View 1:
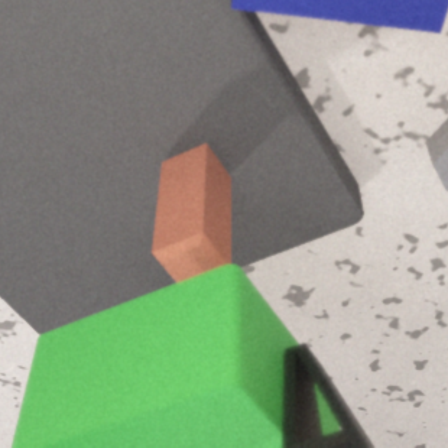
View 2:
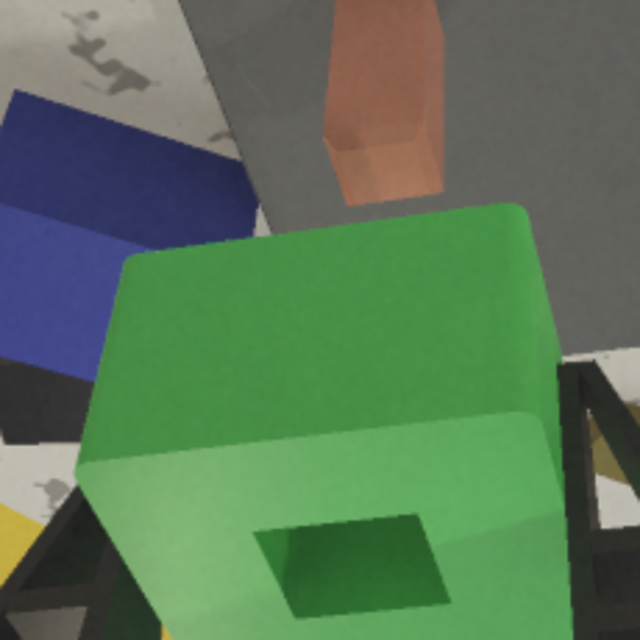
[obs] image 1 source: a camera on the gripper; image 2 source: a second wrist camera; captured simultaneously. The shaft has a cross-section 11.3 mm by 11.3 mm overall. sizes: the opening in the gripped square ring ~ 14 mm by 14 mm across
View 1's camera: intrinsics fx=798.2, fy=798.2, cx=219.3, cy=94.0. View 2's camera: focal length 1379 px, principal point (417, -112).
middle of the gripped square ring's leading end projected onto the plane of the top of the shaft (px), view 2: (374, 178)
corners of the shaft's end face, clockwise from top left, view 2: (337, 152), (413, 141), (429, 194), (355, 204)
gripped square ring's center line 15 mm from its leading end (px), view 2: (357, 500)
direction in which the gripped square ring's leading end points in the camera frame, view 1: [0.01, -0.57, 0.82]
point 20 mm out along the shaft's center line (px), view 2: (377, 322)
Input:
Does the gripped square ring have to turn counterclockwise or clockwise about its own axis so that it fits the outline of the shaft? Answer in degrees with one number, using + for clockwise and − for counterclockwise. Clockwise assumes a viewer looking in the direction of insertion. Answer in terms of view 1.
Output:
0
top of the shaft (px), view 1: (191, 266)
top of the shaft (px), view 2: (384, 173)
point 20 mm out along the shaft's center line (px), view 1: (186, 353)
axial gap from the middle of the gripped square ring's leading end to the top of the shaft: 0.023 m
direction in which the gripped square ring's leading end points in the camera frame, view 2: [0.01, -0.56, 0.83]
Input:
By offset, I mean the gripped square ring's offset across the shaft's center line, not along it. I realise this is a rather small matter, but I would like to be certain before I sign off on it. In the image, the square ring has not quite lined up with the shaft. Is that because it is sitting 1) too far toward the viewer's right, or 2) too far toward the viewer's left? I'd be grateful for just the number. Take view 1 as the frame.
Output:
1
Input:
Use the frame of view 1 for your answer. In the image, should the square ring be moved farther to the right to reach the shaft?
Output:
No
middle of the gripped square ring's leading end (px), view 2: (365, 356)
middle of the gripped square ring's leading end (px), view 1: (190, 366)
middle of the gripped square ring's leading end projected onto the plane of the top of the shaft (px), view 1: (195, 262)
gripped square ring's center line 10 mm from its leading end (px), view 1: (187, 420)
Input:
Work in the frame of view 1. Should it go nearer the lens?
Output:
No
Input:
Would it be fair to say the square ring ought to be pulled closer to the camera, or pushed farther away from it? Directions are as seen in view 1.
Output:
pushed
